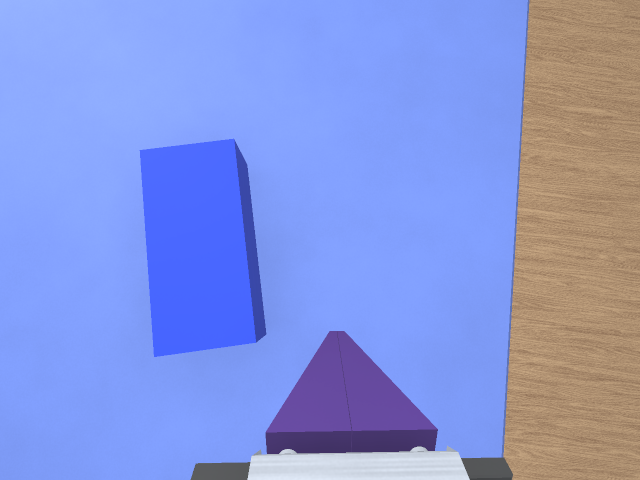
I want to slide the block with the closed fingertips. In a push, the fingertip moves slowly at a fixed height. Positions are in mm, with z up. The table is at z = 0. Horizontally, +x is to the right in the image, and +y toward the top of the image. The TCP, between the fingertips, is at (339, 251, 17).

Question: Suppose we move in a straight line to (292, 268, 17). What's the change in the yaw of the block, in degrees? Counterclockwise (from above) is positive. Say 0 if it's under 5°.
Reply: -20
